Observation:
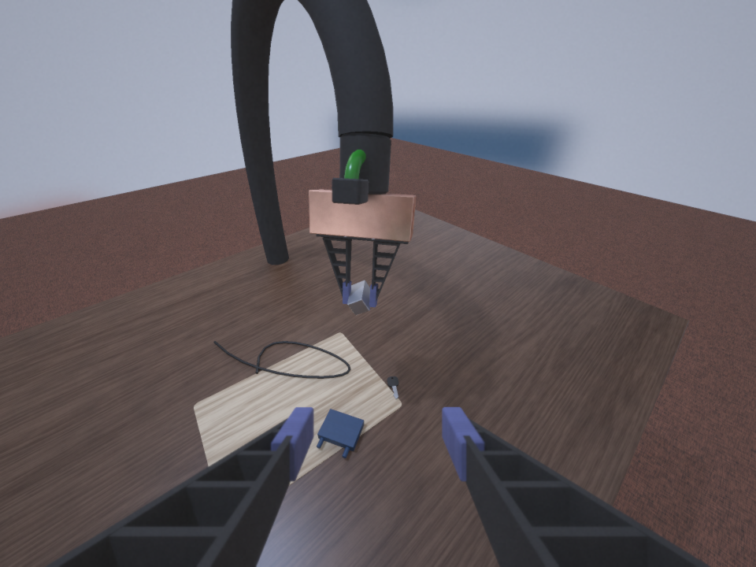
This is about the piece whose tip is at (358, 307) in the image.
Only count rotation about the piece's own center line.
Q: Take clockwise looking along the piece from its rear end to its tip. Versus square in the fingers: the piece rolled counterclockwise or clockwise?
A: Clockwise

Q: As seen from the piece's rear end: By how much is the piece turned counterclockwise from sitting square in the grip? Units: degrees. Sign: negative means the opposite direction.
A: -27

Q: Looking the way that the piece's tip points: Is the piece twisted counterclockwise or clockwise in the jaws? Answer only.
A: Clockwise

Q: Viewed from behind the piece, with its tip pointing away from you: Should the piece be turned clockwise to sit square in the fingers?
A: No
